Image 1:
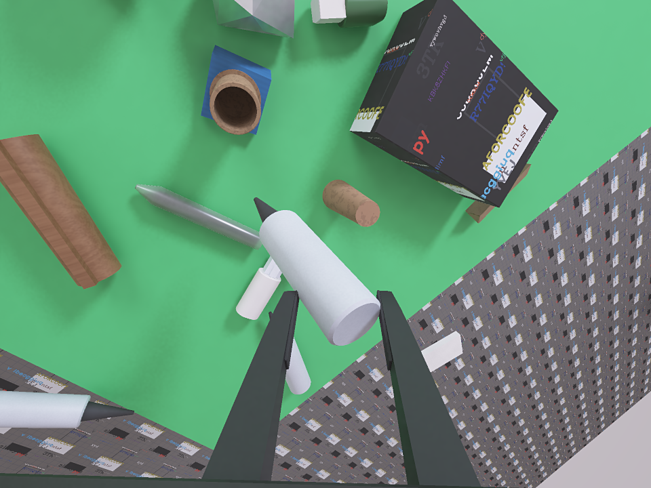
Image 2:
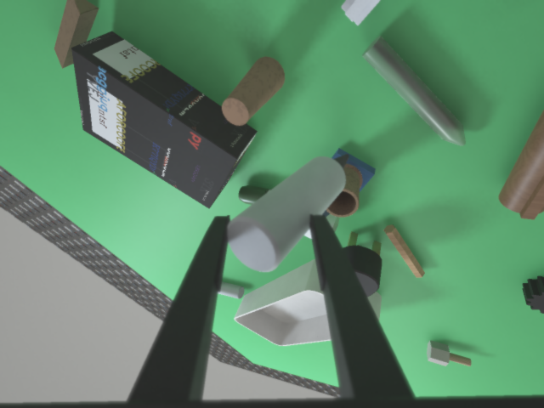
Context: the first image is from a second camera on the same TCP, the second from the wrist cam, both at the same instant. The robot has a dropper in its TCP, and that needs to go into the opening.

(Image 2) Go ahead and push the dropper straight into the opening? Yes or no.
No. Swing the dropper's back end 17 deg to the right and 4 deg further from the camera, pivoting on its tip. Shift the dropper 39 mm further from the camera. Then slide it straight in.
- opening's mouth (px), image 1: (235, 109)
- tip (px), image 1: (255, 199)
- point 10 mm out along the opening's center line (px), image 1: (235, 114)
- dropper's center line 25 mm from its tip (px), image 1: (276, 224)
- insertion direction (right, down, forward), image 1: [-0.25, -0.57, 0.78]
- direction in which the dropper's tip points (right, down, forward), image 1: [-0.52, -0.54, 0.66]
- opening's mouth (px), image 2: (340, 203)
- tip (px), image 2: (346, 156)
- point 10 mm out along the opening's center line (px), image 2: (339, 212)
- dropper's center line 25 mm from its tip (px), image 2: (328, 173)
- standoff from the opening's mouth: 14 mm
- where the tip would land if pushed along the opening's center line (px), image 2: (348, 146)
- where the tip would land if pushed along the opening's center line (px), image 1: (254, 187)
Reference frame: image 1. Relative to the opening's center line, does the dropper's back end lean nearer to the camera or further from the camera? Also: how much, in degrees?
further, 1 deg
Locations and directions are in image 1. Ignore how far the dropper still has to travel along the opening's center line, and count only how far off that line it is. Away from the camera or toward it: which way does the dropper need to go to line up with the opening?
toward
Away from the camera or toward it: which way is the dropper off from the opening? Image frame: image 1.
away
